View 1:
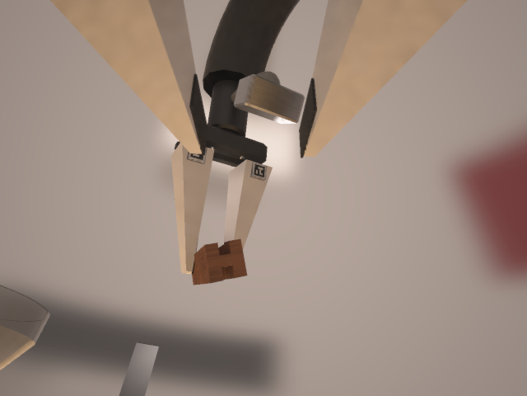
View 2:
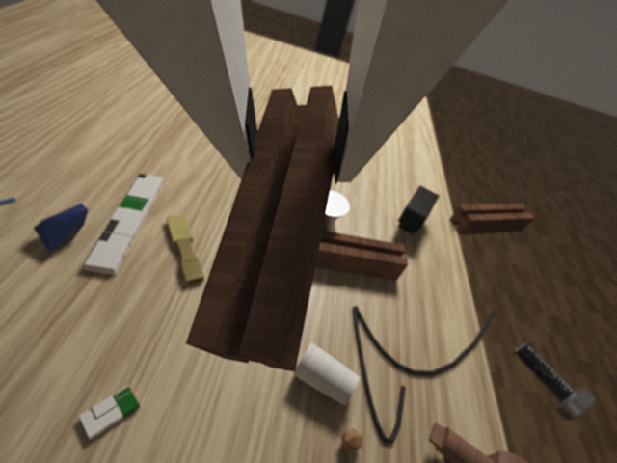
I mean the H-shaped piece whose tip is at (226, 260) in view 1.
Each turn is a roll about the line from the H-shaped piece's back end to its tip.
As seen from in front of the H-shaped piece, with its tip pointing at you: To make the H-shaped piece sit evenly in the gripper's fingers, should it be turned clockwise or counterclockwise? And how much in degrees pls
Clockwise, 16°
